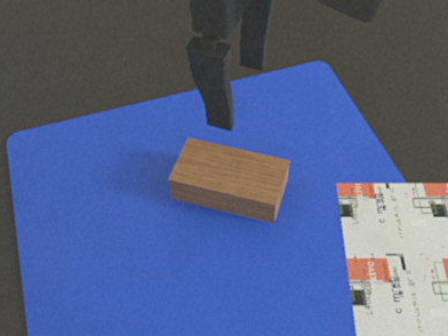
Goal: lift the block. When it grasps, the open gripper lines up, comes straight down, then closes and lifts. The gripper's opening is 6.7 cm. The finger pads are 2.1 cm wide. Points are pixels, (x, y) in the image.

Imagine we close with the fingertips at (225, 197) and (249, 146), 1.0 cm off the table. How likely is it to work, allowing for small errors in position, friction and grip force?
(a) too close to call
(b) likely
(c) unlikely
c
